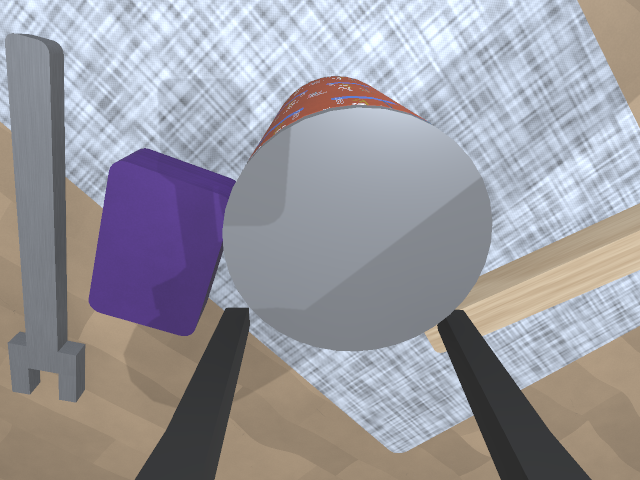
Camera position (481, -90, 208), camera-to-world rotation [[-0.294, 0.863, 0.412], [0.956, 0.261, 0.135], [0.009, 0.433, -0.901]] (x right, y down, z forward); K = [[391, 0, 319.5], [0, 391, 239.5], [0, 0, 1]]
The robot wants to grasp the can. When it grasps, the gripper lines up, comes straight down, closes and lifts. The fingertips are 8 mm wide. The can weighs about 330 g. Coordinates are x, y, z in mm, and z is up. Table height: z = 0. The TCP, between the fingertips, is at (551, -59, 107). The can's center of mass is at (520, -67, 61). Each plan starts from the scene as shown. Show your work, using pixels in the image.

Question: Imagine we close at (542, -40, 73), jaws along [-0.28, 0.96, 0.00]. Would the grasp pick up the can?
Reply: Open fingertips: (315, 257) and (467, 259)
Their height above the table: 73 mm
Way in: a finger hits the can at (315, 330).
Answer: No

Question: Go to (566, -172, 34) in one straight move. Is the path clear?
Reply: Path of the gripper's tip: (344, 316) to (91, 189)
Height above the table: 107 mm to 34 mm
After 12 mm, a finger hits the can at (421, 333).
Answer: No
